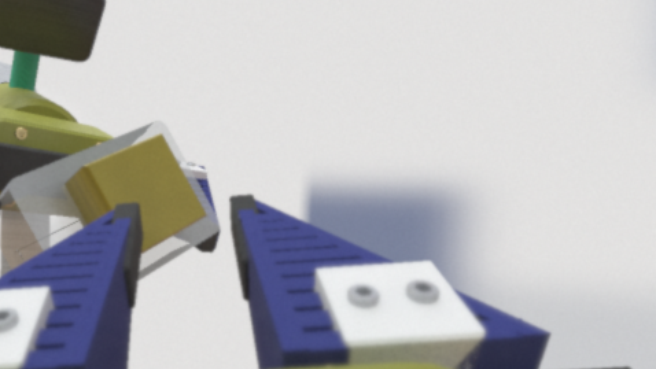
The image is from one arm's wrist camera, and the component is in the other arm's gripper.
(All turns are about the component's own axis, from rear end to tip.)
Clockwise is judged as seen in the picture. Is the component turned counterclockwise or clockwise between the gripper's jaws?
Counterclockwise
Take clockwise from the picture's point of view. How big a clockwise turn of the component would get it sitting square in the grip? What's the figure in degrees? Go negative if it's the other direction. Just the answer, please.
+30.9
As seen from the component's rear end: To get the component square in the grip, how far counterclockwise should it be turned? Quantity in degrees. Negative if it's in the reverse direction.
+30.9
